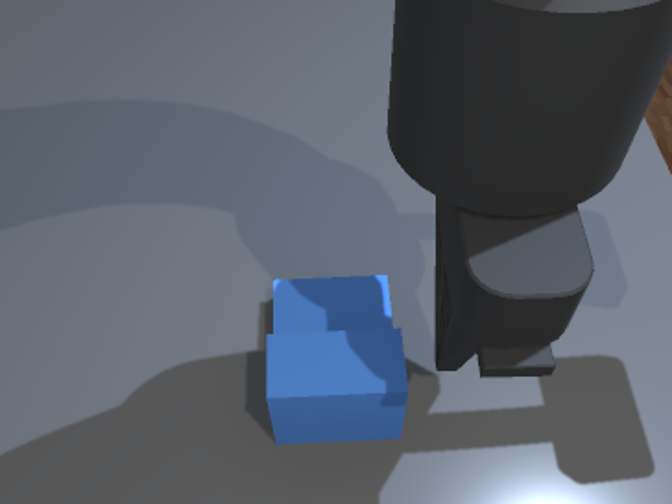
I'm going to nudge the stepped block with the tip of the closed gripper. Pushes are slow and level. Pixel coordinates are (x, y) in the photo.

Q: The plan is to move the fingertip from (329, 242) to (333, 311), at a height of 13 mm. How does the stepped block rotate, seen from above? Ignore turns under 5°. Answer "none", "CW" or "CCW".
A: none
